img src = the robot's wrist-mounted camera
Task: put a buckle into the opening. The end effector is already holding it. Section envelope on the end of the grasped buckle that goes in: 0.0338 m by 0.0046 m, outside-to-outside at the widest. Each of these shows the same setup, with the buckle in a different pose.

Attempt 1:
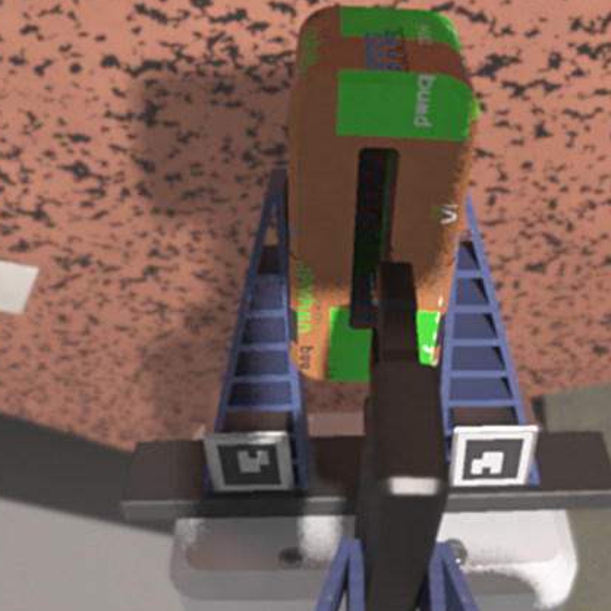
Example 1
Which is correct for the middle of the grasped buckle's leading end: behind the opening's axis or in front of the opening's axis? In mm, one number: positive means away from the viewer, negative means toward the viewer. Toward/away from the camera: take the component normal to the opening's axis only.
7.8
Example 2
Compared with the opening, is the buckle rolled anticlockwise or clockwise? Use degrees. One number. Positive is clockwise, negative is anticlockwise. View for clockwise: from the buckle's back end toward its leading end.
1
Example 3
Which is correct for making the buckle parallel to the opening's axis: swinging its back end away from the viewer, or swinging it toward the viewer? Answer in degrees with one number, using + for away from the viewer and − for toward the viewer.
0
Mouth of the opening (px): (372,246)
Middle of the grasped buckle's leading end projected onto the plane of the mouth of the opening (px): (383,285)

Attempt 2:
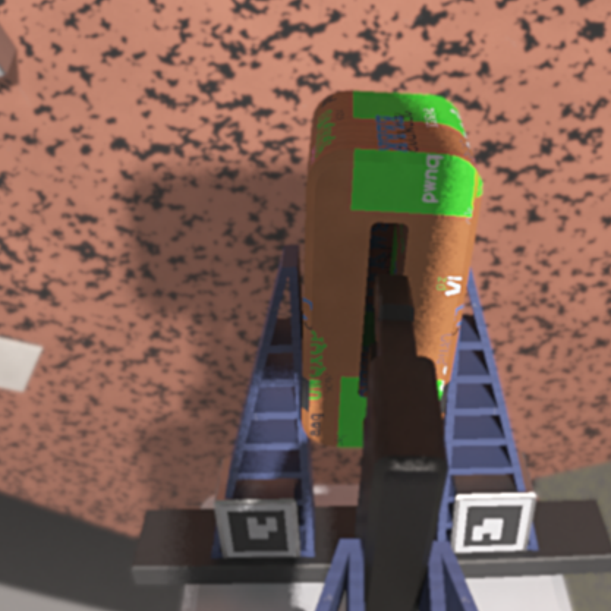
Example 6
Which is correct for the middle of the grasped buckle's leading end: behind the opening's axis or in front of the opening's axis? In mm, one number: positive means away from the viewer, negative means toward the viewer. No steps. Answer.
-0.2
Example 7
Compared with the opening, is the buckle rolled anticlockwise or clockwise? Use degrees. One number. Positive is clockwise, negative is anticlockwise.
0
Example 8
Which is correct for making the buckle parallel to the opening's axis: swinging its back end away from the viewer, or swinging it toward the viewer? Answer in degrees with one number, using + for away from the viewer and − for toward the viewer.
0
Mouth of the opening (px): (381,317)
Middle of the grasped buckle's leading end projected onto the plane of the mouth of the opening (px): (381,316)

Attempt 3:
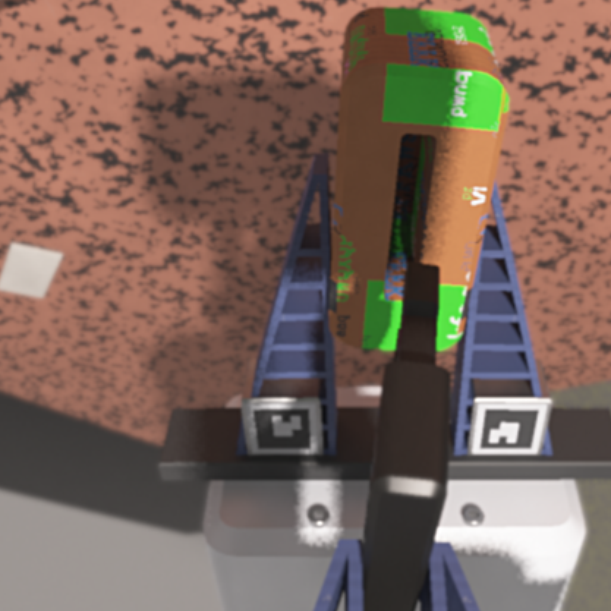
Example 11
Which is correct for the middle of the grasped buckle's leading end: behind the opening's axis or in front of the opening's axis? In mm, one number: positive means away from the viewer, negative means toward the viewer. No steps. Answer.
2.6
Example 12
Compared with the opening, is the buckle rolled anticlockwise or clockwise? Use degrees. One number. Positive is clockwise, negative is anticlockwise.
0
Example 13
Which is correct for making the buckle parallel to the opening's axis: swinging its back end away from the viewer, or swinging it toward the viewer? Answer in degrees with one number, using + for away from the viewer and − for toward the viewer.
1
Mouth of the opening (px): (408,224)
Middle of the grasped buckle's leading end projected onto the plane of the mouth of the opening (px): (405,236)

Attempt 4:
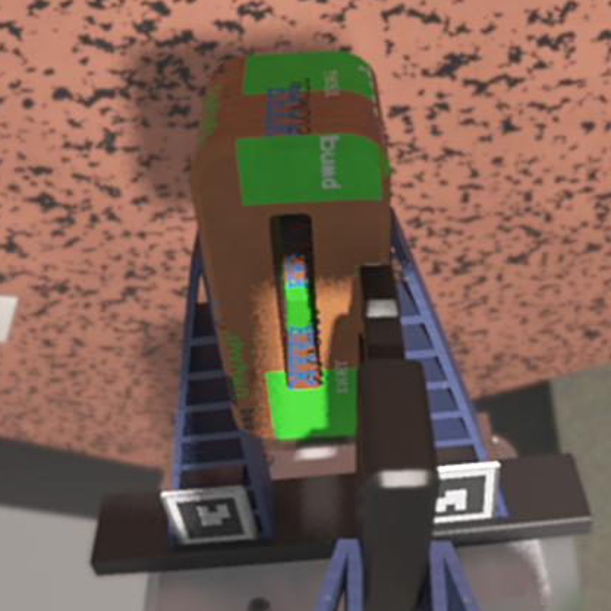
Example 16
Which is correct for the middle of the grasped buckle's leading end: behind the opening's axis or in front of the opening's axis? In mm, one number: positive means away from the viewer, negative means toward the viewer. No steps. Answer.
5.3
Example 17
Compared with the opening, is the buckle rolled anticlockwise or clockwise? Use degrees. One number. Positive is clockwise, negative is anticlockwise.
1
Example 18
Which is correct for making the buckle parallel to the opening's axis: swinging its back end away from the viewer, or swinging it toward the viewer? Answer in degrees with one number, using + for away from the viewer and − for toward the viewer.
3
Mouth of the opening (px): (297,310)
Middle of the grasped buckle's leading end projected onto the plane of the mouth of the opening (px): (372,333)

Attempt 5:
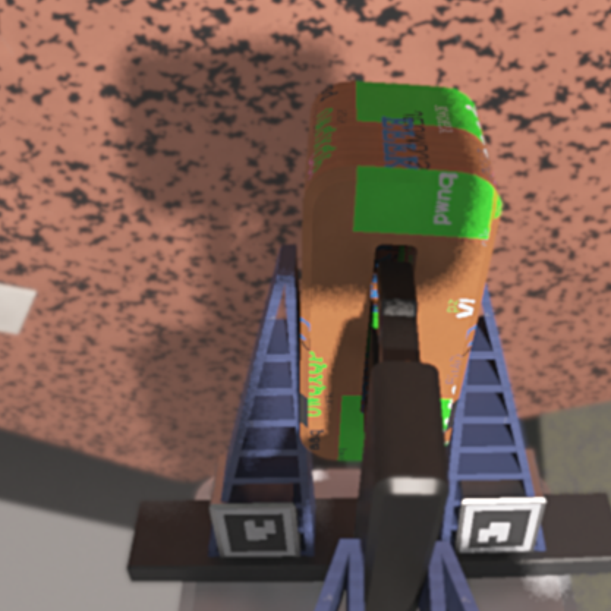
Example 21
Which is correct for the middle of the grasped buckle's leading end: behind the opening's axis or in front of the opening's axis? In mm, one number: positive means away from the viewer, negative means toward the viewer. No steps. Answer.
0.0
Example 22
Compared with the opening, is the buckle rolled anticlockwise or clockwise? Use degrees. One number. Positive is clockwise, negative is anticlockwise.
0
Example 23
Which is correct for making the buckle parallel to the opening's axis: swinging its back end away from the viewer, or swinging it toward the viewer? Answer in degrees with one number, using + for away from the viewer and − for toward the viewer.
0
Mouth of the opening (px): (385,338)
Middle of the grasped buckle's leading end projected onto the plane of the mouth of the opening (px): (385,338)

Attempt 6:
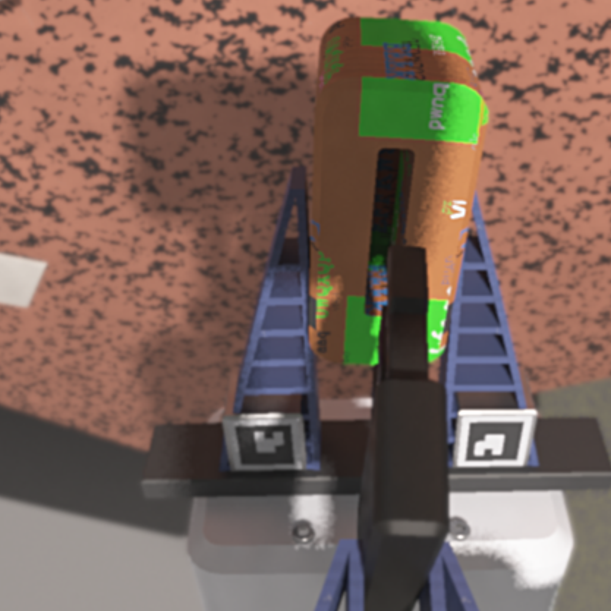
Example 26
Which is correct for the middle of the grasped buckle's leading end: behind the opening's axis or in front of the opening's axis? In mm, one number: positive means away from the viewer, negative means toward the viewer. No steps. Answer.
-4.1
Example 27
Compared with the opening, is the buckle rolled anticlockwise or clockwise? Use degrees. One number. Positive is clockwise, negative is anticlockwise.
0
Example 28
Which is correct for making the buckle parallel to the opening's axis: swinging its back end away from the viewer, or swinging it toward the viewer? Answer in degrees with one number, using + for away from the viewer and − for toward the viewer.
-11
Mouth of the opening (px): (387,239)
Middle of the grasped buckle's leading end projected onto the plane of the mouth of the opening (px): (390,218)

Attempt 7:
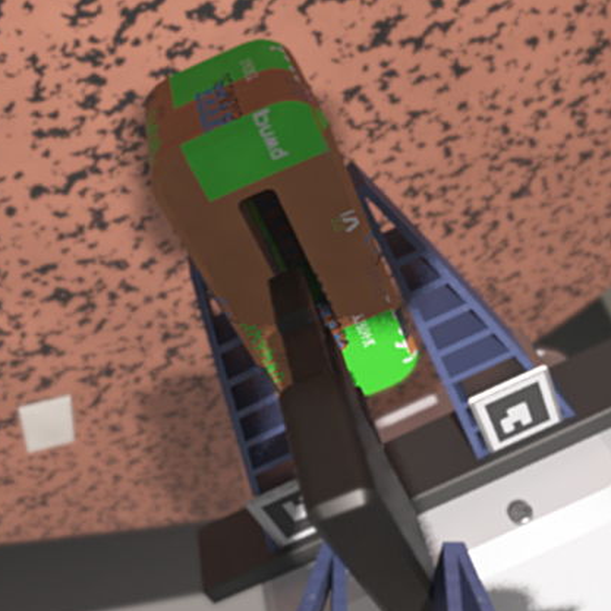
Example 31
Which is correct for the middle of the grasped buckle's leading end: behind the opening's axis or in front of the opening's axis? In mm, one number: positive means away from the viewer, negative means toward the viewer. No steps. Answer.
3.0
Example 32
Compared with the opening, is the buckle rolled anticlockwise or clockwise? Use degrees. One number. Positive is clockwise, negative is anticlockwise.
-1
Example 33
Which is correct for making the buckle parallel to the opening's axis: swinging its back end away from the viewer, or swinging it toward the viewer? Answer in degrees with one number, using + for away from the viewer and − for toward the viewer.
-3
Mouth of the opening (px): (297,281)
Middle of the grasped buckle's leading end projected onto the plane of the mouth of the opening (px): (304,294)

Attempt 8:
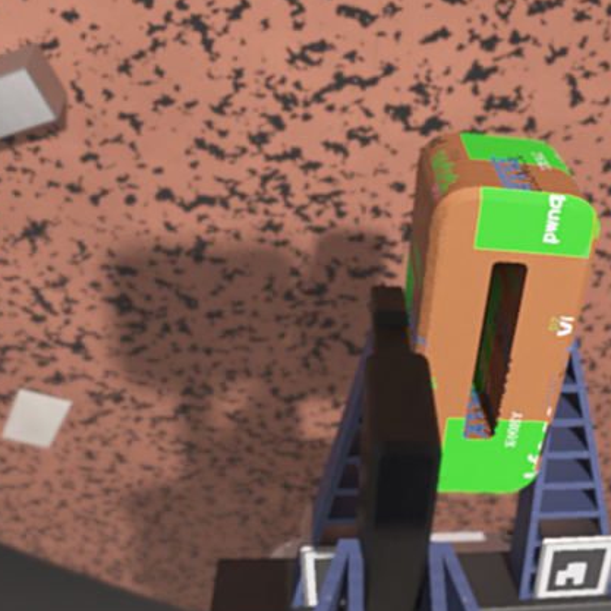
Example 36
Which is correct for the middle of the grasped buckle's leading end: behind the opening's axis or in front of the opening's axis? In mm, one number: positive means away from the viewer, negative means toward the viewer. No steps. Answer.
-5.1
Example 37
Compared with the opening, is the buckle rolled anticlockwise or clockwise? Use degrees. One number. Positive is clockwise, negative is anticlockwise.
-1
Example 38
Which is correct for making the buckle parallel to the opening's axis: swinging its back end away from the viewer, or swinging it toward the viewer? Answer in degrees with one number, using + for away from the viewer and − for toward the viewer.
0
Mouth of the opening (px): (493,357)
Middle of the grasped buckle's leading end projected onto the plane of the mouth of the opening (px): (380,349)
